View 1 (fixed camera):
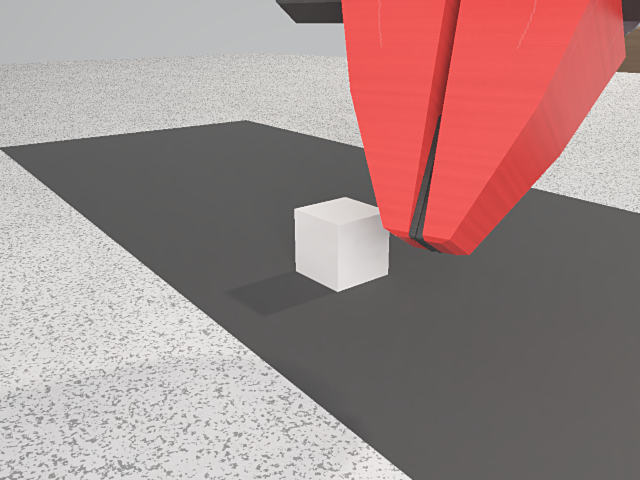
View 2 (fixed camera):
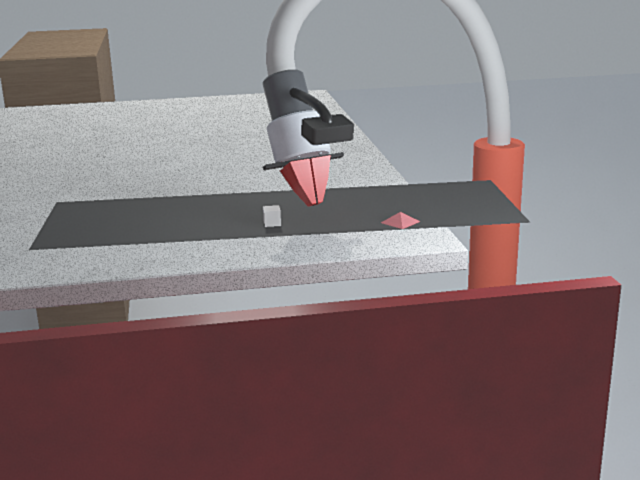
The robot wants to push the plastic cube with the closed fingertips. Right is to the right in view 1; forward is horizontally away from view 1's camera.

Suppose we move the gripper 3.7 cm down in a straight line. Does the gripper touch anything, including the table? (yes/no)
yes
